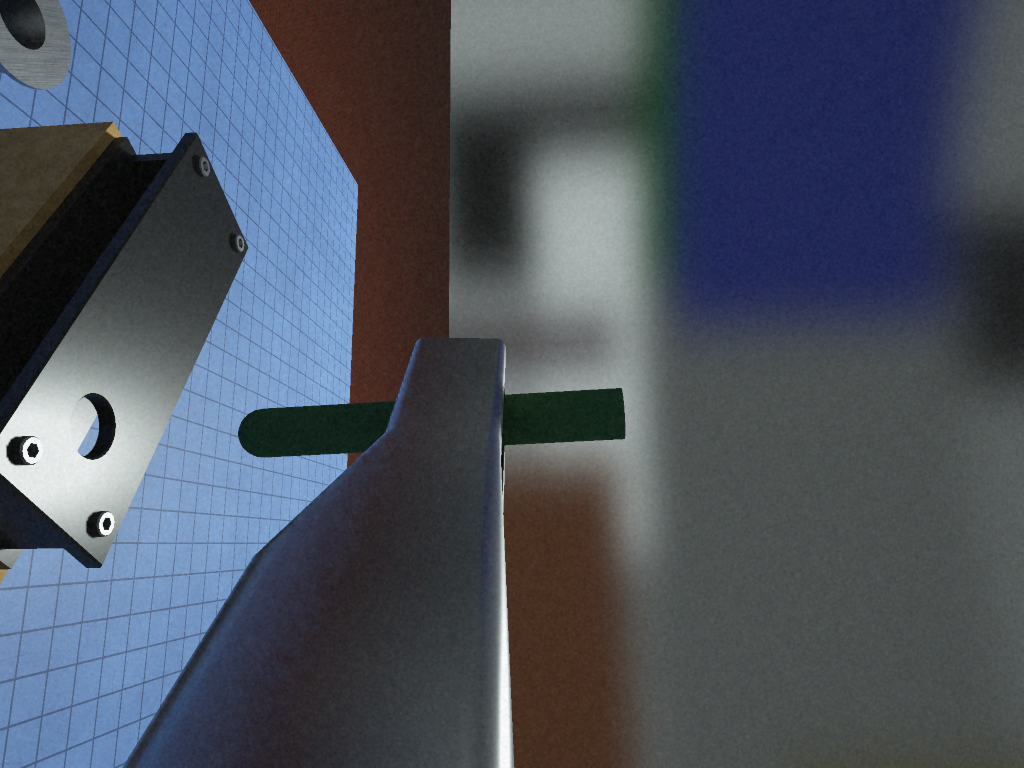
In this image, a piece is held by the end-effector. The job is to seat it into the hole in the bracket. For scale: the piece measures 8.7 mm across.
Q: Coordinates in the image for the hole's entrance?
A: [94, 426]
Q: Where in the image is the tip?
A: [241, 434]
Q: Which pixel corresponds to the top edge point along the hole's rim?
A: [94, 394]
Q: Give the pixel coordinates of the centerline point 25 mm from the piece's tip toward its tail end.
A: [379, 426]
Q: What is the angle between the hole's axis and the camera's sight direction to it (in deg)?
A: 54°
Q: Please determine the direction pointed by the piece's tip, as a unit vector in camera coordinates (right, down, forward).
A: [-0.99, 0.06, 0.09]
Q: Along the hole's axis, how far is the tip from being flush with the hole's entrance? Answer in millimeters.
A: 24.1 mm
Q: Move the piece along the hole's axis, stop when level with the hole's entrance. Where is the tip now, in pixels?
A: [111, 438]
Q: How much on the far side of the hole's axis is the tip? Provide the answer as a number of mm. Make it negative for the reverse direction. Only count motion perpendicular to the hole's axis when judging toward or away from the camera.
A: 4.7
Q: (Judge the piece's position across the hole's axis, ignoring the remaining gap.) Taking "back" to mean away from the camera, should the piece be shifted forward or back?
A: forward
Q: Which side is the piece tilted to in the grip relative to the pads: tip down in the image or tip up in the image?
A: Down
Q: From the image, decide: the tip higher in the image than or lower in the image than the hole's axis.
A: Lower
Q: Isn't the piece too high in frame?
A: No
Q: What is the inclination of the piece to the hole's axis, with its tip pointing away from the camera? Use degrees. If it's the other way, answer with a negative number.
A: 1
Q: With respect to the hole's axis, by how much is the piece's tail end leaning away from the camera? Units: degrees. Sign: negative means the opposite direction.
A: -1
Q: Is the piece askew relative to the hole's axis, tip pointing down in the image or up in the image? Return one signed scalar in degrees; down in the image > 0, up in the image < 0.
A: 1
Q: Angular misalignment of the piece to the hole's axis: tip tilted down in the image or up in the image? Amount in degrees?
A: Down, 1°
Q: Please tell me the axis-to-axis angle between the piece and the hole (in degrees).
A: 2°
